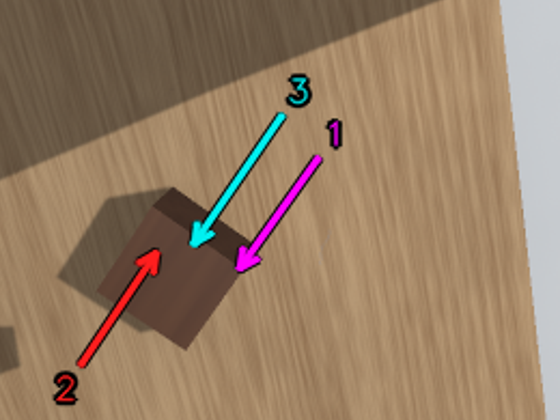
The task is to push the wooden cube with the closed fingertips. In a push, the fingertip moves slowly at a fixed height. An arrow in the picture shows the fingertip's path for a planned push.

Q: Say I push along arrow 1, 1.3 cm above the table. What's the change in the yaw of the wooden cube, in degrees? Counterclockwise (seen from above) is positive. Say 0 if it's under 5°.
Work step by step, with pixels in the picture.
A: The push goes from [317, 158] to [239, 268].
In the picture, it goes mostly down.
The center of mass is at [179, 266].
The push's line passes right of the center of mass.
Pushing down, right of the center of mass, turns it clockwise.
Answer: -32
